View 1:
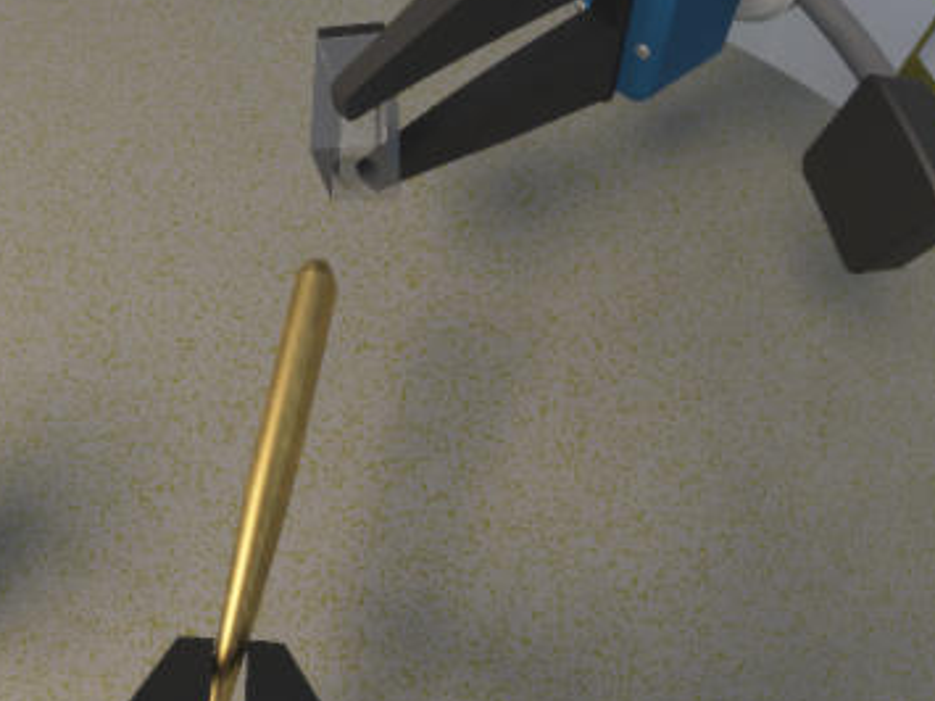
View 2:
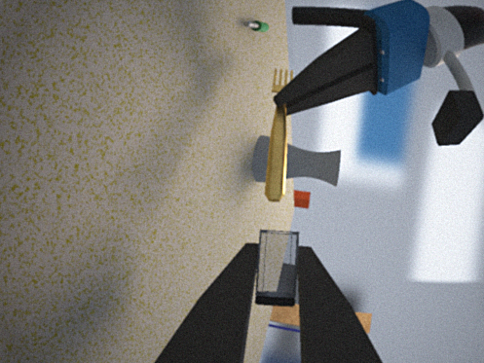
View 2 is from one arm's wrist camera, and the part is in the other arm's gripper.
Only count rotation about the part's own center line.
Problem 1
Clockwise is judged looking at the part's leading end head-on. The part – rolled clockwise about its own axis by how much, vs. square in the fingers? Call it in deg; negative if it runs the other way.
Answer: 24
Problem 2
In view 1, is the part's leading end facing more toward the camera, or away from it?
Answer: away
